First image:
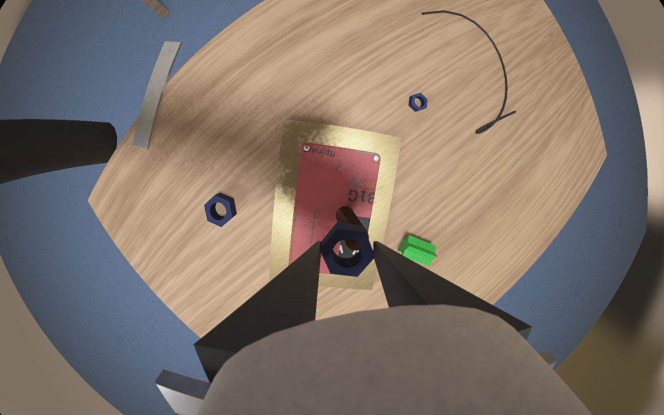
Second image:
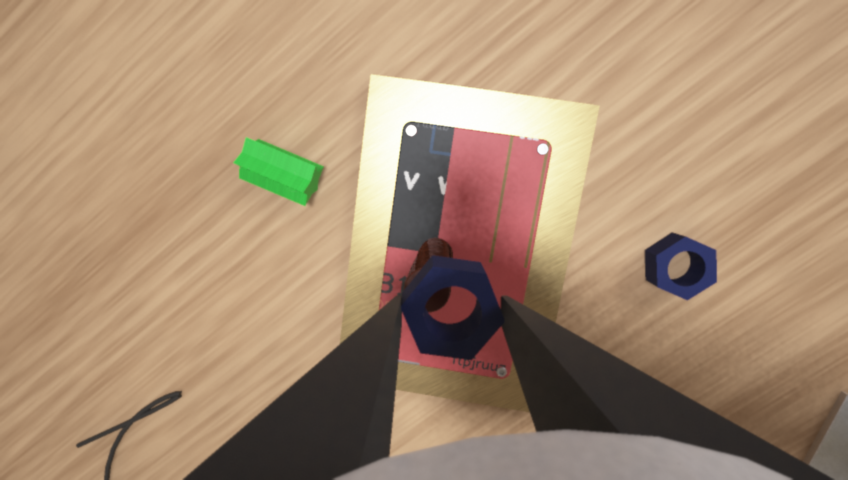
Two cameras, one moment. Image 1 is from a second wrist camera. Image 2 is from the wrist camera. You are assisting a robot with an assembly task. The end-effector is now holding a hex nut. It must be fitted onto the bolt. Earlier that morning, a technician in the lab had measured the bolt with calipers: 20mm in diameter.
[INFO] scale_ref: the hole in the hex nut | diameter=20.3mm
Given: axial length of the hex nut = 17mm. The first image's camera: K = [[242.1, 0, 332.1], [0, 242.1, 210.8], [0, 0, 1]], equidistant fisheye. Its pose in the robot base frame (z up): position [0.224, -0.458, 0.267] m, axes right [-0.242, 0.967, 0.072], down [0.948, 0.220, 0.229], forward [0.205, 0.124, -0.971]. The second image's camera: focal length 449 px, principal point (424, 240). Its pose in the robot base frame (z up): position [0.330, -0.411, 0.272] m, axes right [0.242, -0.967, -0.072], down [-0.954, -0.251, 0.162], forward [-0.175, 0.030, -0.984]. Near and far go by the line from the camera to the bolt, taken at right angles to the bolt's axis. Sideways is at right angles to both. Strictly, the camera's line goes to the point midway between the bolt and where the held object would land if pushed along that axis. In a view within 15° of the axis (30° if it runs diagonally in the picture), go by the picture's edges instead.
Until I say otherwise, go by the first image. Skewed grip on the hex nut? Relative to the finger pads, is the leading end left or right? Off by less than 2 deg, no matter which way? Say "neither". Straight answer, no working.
neither
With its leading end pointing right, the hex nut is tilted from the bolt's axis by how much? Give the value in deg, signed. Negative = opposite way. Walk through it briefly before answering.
Leading end at (346, 245)
10 mm back along its center line: (347, 250)
If it were straight, that would be at (348, 250)
The difference has a component of 0.8 px left
At about 1.47 px/mm, that's 0.8 / 1.47 = 0.5 mm
Its tail end leans asin(0.5 / 10) = 3° that way, so its leading end points right
Answer: 3
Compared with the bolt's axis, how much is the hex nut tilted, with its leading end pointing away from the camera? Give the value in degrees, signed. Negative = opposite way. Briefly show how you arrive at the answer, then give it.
Leading end at (346, 245)
10 mm back along its center line: (347, 250)
If it were straight, that would be at (348, 250)
The difference has a component of 0.8 px closer to the camera
At about 1.34 px/mm, that's 0.8 / 1.34 = 0.6 mm
Its tail end leans asin(0.6 / 10) = 3° that way, so its leading end points farther from the camera
Answer: 3
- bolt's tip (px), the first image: (356, 239)
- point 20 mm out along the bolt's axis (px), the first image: (361, 249)
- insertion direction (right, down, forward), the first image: [-0.07, -0.23, 0.97]
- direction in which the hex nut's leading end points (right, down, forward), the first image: [0.00, -0.20, 0.98]
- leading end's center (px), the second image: (450, 298)
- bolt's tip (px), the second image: (427, 290)
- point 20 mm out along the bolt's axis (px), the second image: (423, 305)
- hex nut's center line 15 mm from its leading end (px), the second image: (452, 312)
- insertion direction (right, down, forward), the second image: [0.07, -0.16, 0.98]
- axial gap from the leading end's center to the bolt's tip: 11.0 mm
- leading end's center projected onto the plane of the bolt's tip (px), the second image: (450, 290)
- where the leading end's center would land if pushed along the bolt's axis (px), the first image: (344, 239)
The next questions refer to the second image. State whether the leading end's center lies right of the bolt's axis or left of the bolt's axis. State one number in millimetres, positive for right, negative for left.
9.4
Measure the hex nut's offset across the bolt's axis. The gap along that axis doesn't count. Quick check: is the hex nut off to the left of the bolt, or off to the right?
It's off to the right.
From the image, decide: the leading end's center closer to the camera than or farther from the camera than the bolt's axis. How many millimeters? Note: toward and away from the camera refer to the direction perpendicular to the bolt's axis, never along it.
closer, 1.4 mm
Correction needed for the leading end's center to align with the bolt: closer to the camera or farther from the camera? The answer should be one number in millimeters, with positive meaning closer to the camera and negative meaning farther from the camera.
-1.4
